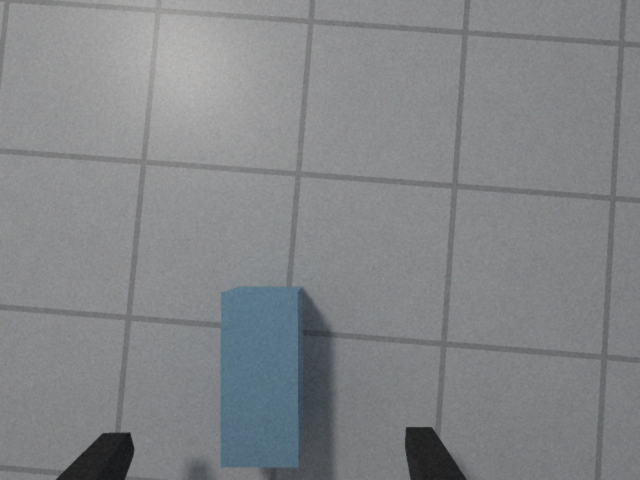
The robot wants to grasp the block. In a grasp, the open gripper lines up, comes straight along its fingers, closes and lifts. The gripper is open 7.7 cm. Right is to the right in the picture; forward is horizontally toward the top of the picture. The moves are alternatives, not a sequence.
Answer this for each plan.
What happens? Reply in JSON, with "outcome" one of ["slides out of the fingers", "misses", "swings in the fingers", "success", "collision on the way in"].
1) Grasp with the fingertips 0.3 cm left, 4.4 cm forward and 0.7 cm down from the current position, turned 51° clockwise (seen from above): {"outcome": "slides out of the fingers"}
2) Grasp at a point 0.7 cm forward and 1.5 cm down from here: {"outcome": "success"}
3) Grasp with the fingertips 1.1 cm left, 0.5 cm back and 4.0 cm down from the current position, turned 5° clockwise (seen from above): {"outcome": "collision on the way in"}
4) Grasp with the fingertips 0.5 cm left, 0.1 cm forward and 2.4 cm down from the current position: {"outcome": "success"}
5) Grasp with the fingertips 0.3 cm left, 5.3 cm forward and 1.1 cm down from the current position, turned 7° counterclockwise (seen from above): {"outcome": "misses"}
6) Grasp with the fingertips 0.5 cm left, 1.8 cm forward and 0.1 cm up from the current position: {"outcome": "misses"}
